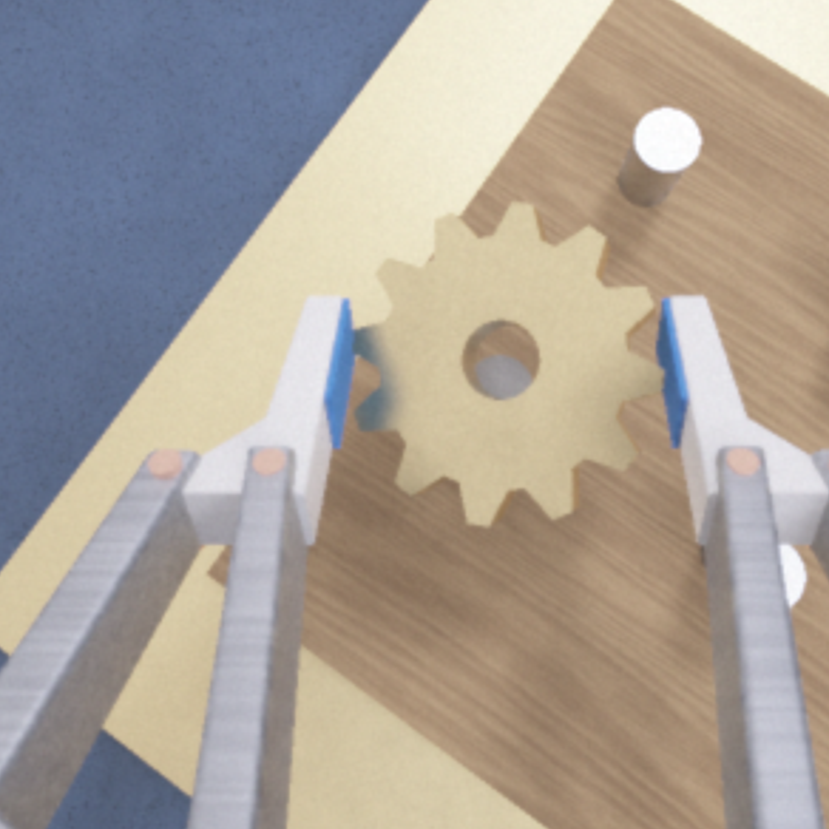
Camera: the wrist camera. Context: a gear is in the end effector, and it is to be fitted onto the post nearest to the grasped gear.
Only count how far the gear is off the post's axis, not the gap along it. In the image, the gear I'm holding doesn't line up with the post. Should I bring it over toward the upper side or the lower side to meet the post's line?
lower

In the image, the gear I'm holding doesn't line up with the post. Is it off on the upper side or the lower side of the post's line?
upper

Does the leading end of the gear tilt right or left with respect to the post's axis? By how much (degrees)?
Right, 10 degrees

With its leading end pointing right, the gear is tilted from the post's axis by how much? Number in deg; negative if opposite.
+10

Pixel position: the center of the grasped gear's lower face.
(512, 363)

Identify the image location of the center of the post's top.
(499, 388)

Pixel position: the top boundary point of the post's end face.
(499, 355)

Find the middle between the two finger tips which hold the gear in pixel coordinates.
(506, 323)

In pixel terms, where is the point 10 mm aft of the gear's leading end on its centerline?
(502, 360)

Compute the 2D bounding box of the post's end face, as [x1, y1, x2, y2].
[466, 355, 533, 422]

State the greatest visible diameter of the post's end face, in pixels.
68 px

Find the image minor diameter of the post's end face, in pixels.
66 px

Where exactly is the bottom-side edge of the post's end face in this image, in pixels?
(499, 422)

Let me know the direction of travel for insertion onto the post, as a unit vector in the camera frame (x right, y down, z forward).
[0.00, 0.20, 0.98]

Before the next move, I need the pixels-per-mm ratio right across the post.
4.9

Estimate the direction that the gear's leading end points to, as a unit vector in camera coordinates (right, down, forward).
[0.18, 0.18, 0.97]

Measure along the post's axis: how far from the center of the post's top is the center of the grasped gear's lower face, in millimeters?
Can't tell exactly when looking along the axis: about 5 to 26 mm. A look from the side would help.

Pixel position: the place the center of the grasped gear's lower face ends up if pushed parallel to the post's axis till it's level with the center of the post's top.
(511, 369)
